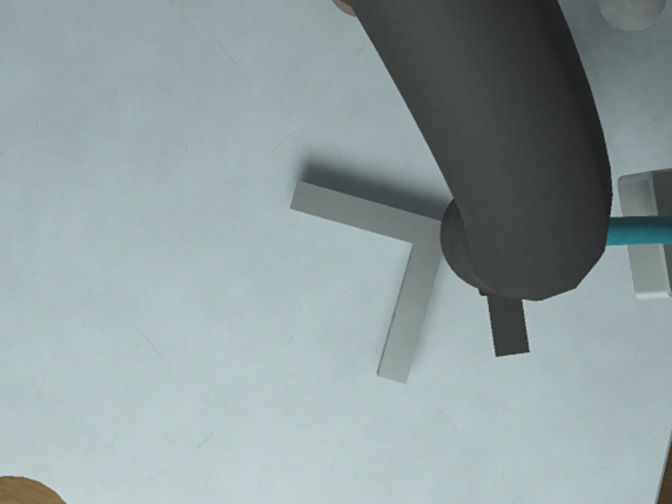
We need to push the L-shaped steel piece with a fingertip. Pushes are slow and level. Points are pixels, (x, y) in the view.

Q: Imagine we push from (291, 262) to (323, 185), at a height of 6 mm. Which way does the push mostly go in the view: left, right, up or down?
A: up

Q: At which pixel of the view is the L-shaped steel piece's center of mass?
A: (387, 260)

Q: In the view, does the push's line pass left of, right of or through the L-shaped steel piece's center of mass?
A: Left of it

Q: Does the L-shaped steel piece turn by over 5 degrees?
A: Yes.
